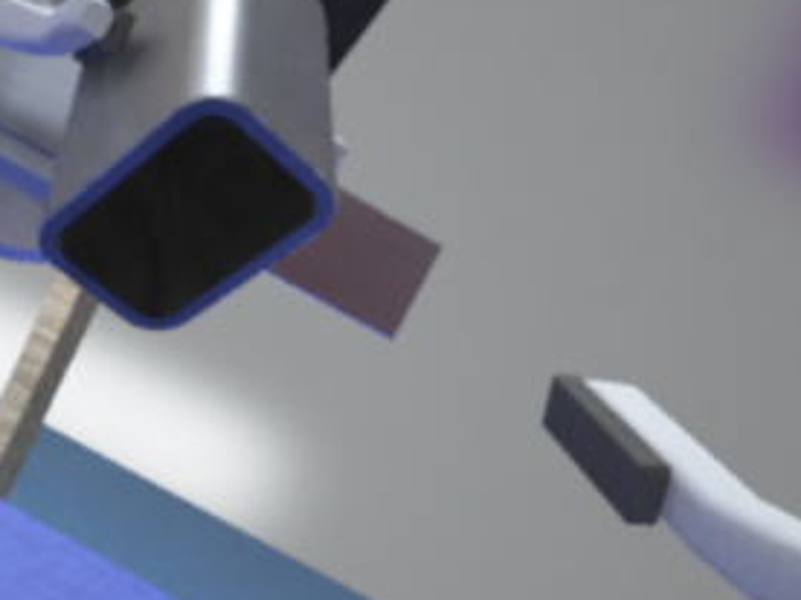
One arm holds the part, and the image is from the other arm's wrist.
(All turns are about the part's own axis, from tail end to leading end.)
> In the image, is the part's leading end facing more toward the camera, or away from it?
toward

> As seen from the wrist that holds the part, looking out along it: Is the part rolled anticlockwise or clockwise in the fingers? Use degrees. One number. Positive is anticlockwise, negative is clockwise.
12

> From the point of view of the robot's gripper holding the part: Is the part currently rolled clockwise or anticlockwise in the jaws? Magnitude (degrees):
12° anticlockwise

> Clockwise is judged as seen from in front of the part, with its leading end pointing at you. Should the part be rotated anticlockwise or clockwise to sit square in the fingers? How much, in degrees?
12° anticlockwise

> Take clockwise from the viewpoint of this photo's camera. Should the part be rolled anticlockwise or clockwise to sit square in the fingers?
anticlockwise
